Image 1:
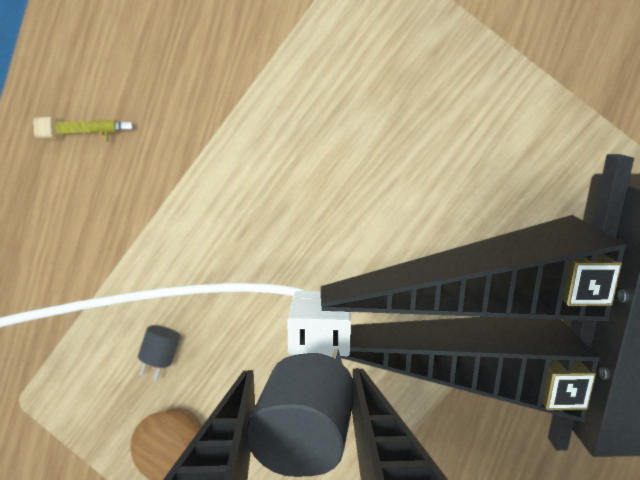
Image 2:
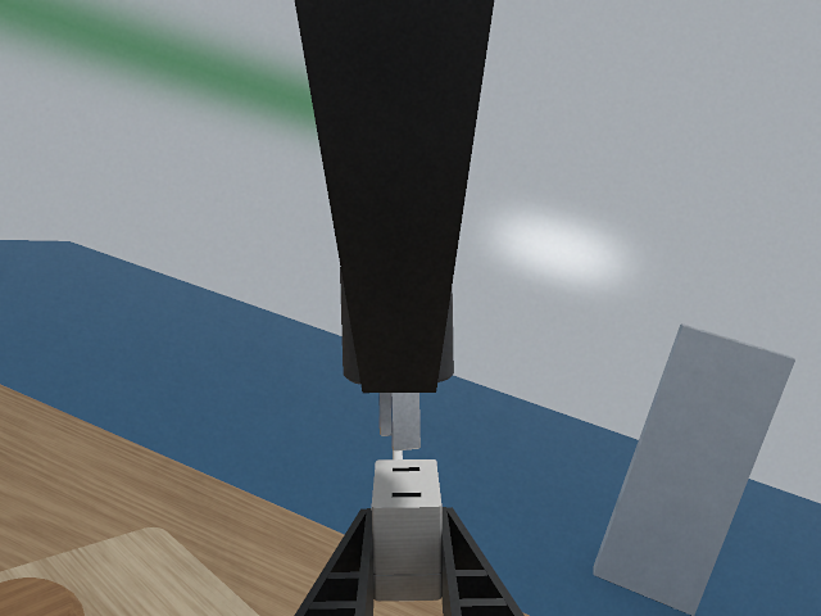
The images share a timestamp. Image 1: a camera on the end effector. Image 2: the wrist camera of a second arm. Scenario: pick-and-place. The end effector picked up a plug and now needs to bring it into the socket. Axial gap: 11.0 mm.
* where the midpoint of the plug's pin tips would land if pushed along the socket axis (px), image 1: (322, 341)

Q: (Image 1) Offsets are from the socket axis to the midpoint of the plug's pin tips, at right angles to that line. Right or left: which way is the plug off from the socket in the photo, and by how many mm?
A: Right, 1.7 mm

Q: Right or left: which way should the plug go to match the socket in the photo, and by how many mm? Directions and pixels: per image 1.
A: Left, 1.7 mm
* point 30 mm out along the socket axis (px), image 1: (314, 387)
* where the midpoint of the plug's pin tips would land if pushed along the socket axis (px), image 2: (399, 484)

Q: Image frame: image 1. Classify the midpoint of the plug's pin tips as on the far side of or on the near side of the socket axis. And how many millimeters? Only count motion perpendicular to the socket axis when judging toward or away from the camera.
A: far side, 1.4 mm

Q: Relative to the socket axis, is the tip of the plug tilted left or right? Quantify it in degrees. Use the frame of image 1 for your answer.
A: right, 8°

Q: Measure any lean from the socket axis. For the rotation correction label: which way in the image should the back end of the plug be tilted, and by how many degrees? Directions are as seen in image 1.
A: Right, 8°
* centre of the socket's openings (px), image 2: (406, 481)
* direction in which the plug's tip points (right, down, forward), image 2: [0.02, 1.00, 0.07]

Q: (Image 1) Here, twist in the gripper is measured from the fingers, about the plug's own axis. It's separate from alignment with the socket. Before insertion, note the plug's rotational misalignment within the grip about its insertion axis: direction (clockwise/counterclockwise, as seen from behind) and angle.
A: Counterclockwise, 15°

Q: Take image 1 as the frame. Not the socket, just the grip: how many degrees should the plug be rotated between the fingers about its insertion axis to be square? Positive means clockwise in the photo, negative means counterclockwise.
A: 15°

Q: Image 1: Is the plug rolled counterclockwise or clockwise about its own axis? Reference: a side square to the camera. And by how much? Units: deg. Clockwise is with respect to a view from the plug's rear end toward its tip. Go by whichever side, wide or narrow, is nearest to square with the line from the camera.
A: counterclockwise, 30°

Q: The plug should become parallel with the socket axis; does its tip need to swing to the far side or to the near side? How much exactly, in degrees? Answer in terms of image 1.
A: far side, 1°
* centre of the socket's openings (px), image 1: (318, 337)
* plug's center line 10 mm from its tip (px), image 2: (398, 400)
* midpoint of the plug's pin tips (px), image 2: (399, 442)
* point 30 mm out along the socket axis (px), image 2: (404, 362)

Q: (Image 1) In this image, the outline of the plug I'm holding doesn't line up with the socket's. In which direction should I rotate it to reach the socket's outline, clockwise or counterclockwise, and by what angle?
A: Clockwise, 15°.

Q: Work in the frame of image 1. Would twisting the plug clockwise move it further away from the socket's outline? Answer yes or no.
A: No
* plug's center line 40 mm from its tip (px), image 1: (294, 438)
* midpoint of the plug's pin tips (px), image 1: (321, 357)
